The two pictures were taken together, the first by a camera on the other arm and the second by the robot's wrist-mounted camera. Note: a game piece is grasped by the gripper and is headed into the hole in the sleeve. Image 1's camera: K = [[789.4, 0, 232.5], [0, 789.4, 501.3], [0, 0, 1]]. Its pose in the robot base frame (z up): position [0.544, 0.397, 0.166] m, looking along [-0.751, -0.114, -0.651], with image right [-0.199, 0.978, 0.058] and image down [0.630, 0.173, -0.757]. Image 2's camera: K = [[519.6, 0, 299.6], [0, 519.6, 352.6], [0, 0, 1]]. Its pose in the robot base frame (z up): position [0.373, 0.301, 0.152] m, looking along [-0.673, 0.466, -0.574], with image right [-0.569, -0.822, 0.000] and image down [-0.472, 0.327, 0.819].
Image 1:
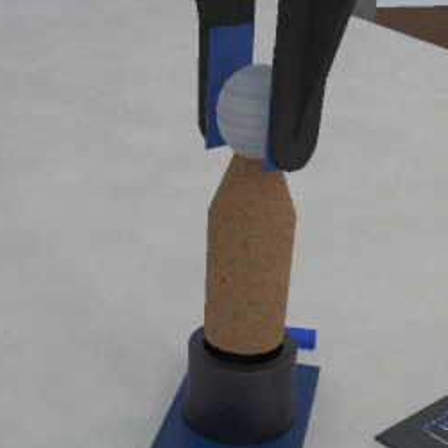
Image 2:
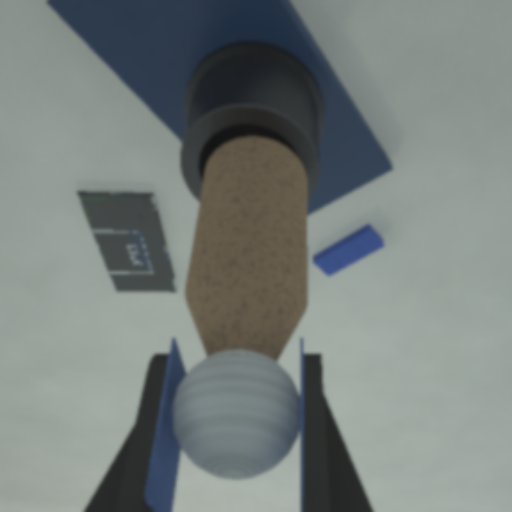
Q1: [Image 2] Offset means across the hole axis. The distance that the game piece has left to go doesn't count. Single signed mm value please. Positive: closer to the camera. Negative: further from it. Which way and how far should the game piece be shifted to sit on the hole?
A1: 1

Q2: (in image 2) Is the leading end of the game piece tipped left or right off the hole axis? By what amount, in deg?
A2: 0°

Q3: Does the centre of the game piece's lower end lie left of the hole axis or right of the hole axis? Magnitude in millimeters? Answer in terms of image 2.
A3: right, 2 mm

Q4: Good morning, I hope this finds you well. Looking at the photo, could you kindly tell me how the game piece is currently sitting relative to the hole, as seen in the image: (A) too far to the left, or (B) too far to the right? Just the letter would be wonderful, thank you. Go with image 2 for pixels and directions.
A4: B

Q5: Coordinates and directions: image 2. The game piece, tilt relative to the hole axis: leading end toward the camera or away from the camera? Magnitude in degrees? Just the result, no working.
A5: 0°

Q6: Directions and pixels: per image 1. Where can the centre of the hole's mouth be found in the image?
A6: (243, 344)

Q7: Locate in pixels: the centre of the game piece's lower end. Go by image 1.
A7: (243, 334)

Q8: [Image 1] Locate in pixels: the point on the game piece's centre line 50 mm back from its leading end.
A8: (254, 183)

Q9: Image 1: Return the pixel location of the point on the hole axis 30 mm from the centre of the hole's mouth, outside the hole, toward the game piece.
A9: (249, 258)

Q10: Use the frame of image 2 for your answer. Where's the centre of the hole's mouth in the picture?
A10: (250, 171)

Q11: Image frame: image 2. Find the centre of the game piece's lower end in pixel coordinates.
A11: (256, 182)

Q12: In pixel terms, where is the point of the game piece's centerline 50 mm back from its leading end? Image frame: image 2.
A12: (244, 331)

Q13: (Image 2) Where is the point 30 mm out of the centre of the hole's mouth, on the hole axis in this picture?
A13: (242, 251)

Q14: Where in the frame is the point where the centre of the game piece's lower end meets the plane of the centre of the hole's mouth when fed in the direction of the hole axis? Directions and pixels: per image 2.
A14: (256, 177)

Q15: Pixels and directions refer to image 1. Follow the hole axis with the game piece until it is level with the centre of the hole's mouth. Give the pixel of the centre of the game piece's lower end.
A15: (243, 340)
